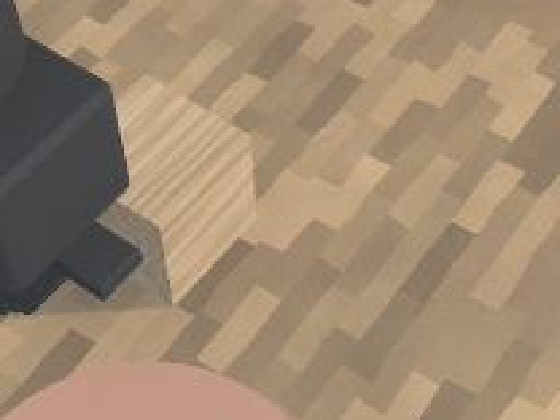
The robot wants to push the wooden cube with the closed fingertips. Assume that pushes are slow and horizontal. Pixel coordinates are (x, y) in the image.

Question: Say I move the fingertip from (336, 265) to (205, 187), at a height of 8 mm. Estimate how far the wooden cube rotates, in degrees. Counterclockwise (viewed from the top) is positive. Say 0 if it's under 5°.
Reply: 56

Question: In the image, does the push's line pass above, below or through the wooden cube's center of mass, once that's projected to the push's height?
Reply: Above it

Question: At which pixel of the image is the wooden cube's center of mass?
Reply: (158, 190)

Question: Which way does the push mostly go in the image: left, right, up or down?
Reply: left
